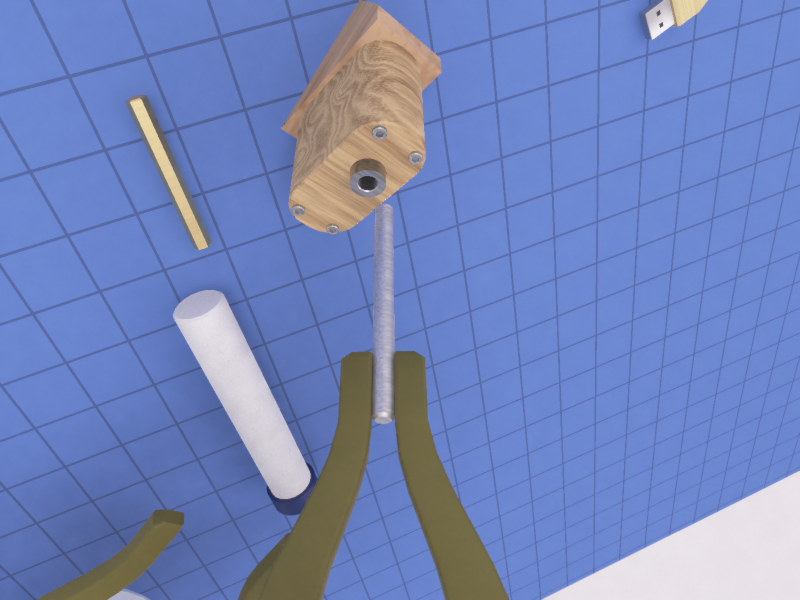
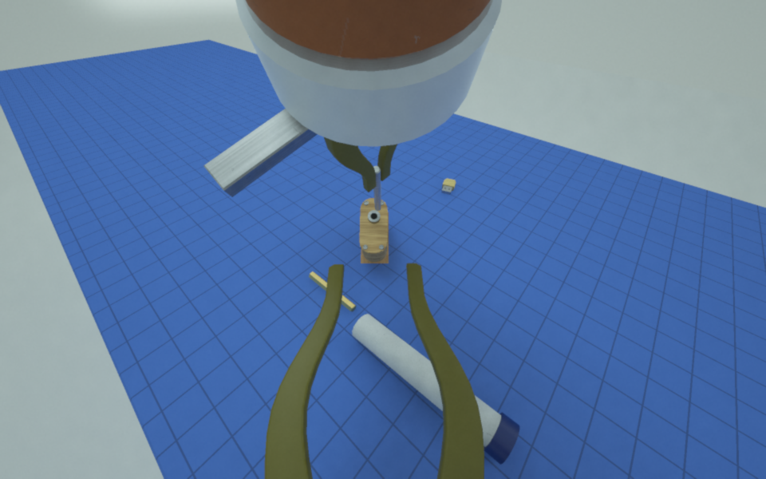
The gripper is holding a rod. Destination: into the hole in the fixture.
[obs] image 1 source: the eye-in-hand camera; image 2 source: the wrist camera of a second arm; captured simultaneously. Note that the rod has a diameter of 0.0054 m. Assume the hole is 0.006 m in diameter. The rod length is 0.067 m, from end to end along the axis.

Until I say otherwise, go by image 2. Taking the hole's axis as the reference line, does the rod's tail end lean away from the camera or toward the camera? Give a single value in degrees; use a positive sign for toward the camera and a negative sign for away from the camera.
0
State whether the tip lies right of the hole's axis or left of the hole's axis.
right
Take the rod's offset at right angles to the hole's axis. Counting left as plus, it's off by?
-3.9 mm
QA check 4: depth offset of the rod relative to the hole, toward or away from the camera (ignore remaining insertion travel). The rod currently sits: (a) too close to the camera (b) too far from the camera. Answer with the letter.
b
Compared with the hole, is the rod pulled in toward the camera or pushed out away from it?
Pushed out
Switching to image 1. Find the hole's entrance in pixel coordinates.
(367, 184)
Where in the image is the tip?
(384, 208)
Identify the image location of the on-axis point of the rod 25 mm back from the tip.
(383, 275)
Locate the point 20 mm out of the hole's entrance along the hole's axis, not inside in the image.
(366, 233)
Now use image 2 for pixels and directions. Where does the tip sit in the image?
(377, 208)
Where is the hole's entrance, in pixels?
(374, 216)
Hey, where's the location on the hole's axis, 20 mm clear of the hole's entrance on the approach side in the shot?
(373, 207)
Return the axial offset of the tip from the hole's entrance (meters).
0.0105
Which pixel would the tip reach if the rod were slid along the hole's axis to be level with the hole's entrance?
(378, 212)
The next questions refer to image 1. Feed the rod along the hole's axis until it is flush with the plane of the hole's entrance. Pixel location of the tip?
(384, 183)
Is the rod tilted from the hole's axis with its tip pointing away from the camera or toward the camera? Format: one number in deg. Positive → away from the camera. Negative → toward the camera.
0
